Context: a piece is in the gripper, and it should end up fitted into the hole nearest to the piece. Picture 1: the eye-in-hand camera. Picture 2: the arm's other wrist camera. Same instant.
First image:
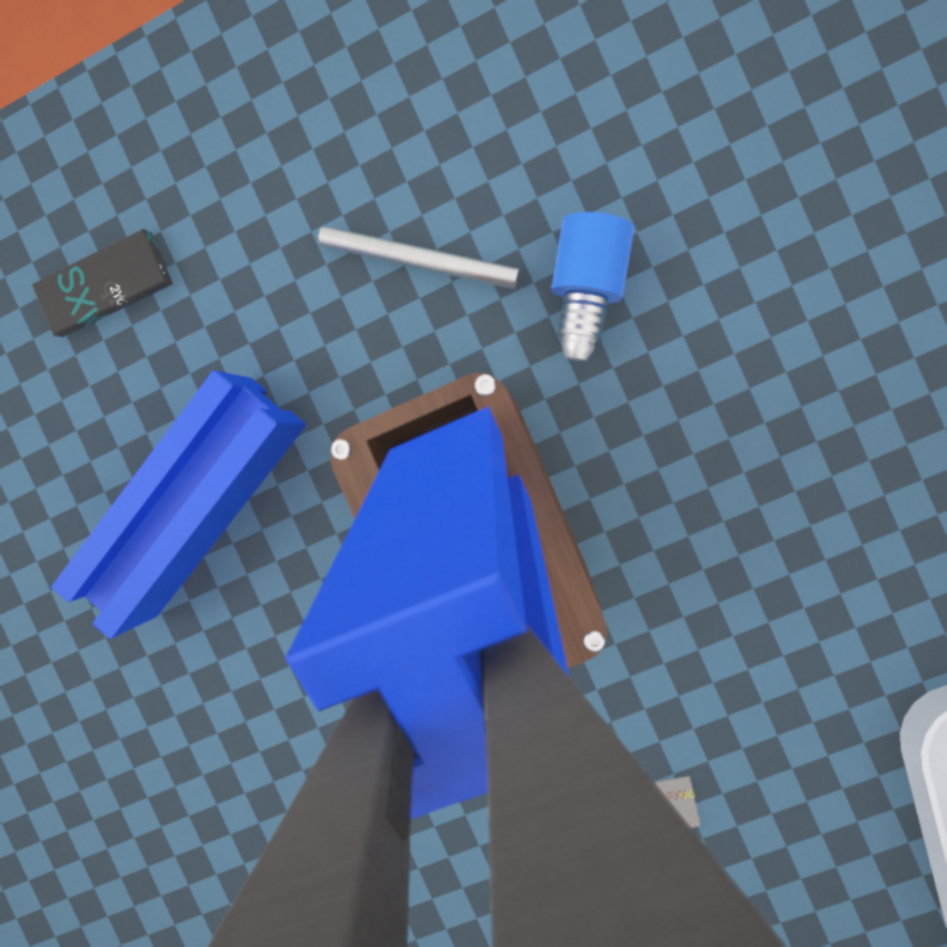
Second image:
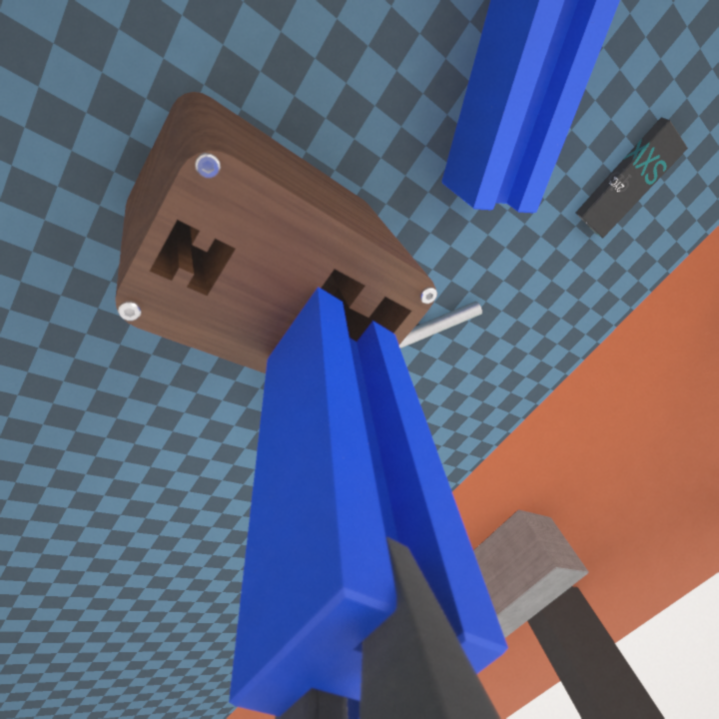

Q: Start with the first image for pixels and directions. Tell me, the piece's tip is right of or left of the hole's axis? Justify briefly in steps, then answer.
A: Tip at (461, 475), hole at (440, 471)
Gap along the axis ≈ 4.3 mm
Pushed straight in, it lands at (463, 474)
Its miss has a component of 22.2 px right
Scale that way ≈ 3.07 px/mm
Offset = 22.2 / 3.07 = 7.2 mm
Answer: Right
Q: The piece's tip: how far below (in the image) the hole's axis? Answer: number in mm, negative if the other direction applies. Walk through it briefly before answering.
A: Tip at (461, 475), hole at (440, 471)
Gap along the axis ≈ 4.3 mm
Pushed straight in, it lands at (463, 474)
Its miss has a component of 3.2 px down in the image
Scale that way ≈ 3.1 px/mm
Offset = 3.2 / 3.1 = 1.0 mm
Answer: 1.0
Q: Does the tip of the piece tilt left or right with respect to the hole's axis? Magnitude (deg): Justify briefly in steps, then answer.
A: Tip at (461, 475)
50 mm back along its center line: (455, 536)
If it were straight, that would be at (435, 488)
The difference has a component of 19.2 px right
At about 4.09 px/mm, that's 19.2 / 4.09 = 4.7 mm
Its back end leans asin(4.7 / 50) = 5° that way, so its tip points left
Answer: 5 degrees left
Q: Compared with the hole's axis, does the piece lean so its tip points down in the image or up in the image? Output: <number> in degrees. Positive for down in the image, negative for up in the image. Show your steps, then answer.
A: Tip at (461, 475)
50 mm back along its center line: (455, 536)
If it were straight, that would be at (435, 488)
The difference has a component of 48.5 px down in the image
At about 4.11 px/mm, that's 48.5 / 4.11 = 11.8 mm
Its back end leans asin(11.8 / 50) = 14° that way, so its tip points up in the image
Answer: -14
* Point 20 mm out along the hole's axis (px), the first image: (430, 474)
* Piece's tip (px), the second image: (331, 346)
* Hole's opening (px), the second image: (345, 330)
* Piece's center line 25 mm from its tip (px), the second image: (335, 382)
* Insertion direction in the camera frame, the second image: [-0.30, -0.61, 0.73]
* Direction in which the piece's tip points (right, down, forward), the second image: [-0.10, -0.50, 0.86]
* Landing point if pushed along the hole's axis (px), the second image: (328, 339)
